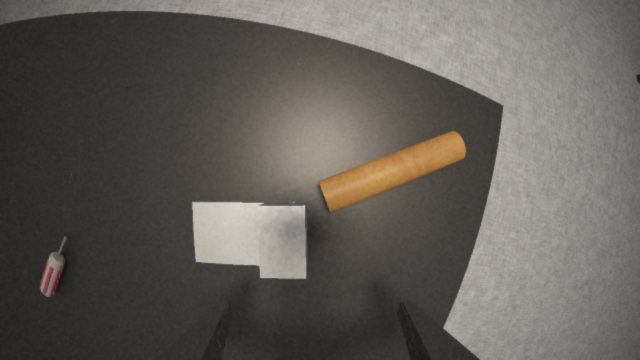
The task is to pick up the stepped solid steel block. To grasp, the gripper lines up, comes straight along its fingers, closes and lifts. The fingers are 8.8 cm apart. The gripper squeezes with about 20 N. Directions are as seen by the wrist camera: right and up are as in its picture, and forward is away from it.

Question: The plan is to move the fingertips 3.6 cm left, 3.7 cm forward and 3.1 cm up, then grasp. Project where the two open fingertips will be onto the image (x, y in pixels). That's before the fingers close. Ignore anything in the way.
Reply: [195, 235] and [329, 237]

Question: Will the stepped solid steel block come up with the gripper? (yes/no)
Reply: yes
